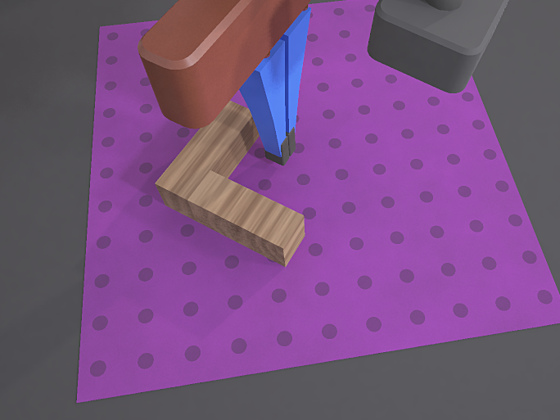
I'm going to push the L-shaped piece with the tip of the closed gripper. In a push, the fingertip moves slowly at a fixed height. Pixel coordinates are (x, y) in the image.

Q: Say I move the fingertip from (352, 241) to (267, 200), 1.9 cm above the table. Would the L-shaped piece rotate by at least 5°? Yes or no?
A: No
